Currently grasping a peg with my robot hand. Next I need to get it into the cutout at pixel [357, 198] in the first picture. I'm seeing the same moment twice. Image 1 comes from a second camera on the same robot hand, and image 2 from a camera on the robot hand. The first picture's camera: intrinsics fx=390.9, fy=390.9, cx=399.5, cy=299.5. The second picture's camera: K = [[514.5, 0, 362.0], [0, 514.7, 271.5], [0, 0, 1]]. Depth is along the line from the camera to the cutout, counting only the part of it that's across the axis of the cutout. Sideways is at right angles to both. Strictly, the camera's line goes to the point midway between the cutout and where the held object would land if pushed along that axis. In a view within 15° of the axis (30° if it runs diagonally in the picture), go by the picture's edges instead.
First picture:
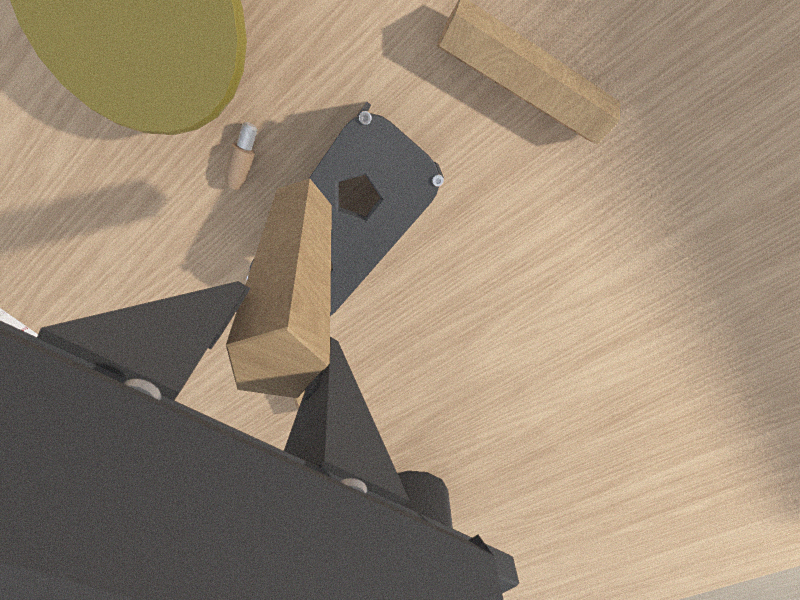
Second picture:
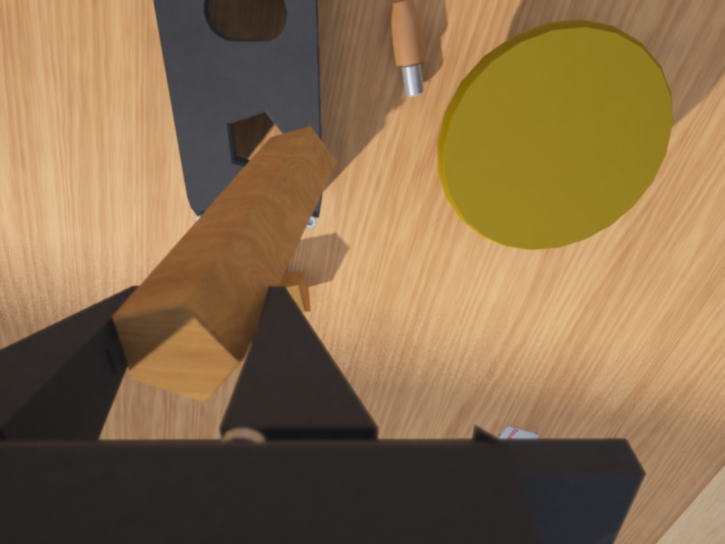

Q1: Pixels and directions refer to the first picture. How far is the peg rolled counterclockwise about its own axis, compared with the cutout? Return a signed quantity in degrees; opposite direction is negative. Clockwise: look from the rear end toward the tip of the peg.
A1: 0

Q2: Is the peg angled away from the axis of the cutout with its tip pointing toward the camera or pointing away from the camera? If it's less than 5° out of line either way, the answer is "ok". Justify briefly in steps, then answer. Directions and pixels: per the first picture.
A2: If it were straight, the peg would be seen about 22° from end-on
It's seen about 22° from end-on
Its rear end leans 22 - 22 = 0°
So: ok

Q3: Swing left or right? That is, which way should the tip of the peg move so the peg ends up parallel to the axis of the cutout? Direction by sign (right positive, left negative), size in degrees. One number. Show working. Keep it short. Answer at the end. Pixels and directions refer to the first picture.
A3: Tip at x=302, y=204
50 mm back along its center line: x=293, y=262
If it were straight, that would be at x=271, y=254
The difference has a component of 23.1 px right
At about 3.2 px/mm, that's 23.1 / 3.2 = 7.2 mm
Its rear end leans asin(7.2 / 50) = 8° that way, so its tip points left
So: 8
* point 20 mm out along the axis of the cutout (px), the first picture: x=353, y=211
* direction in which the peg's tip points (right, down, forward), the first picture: [-0.14, -0.58, 0.80]
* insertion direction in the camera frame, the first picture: [-0.01, -0.53, 0.85]
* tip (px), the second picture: x=301, y=159
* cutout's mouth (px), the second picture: x=257, y=143
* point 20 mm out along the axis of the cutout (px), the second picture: x=248, y=159
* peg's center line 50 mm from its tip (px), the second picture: x=256, y=228
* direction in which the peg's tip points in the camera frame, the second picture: [0.13, -0.53, 0.84]
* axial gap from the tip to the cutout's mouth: 36.4 mm
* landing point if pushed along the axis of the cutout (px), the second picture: x=309, y=129
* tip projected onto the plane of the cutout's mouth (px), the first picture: x=317, y=181
